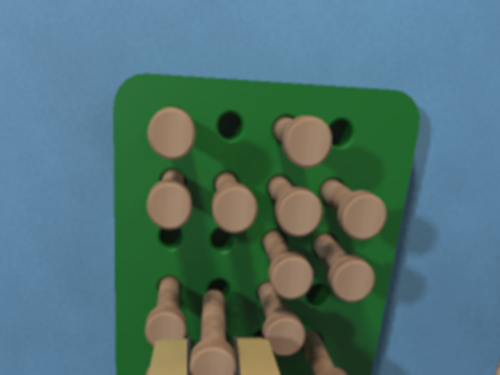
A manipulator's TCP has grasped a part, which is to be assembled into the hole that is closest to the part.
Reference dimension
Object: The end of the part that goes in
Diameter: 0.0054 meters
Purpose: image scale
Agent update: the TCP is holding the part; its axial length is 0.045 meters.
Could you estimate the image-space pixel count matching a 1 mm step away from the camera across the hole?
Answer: 3.6
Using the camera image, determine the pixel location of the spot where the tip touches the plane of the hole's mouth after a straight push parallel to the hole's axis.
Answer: [212, 288]
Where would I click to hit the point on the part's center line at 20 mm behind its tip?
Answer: [213, 327]
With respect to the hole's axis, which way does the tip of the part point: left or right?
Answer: right
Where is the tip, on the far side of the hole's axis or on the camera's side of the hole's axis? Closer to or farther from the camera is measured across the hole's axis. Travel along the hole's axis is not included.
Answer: camera's side
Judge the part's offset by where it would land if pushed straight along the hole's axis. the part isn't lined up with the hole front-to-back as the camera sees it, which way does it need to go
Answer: back, away from the camera
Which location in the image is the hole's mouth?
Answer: [219, 290]
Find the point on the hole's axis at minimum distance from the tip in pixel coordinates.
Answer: [221, 302]
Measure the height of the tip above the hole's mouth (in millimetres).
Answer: 10.7
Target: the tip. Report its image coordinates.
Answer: [213, 300]
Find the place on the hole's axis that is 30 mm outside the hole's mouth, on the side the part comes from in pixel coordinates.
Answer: [224, 328]
